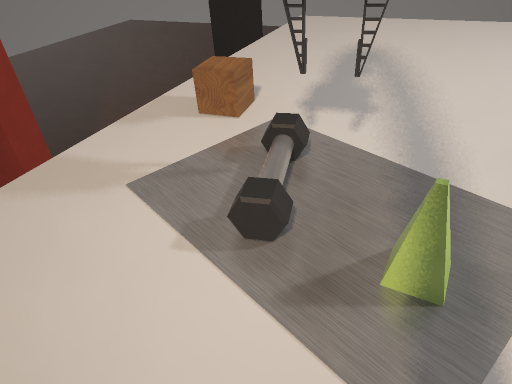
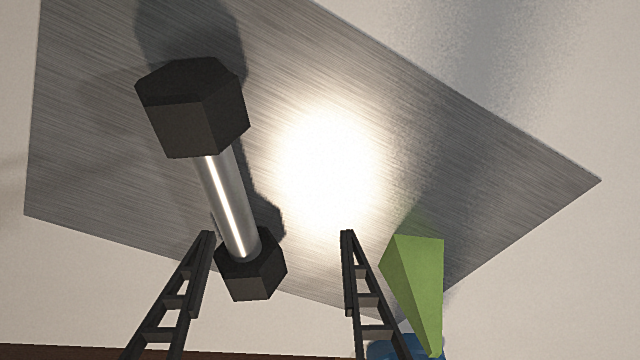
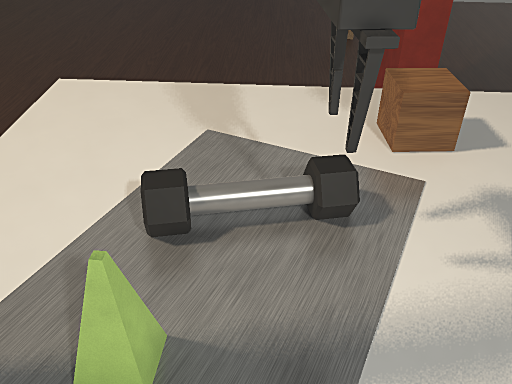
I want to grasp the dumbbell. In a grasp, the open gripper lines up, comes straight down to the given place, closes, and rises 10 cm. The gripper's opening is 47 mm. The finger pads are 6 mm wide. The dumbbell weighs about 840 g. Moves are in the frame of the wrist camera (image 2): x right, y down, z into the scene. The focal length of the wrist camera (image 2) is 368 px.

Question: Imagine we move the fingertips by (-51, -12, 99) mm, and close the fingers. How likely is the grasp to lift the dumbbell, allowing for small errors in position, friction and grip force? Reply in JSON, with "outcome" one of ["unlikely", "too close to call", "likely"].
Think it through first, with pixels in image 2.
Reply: Open fingertips: (181, 193) and (253, 193)
Their height above the table: 17 mm
Way in: clear.
The fingers overlap it by 18 mm from their tips.
Width at the pads: 24 mm
Once gripped, the pads press on it about 5° from head-on.
Weight: about 840 g
Center of mass: (228, 199), 1 mm horizontally from the middle of where it's gripped
The pads can hold that.
Answer: {"outcome": "likely"}
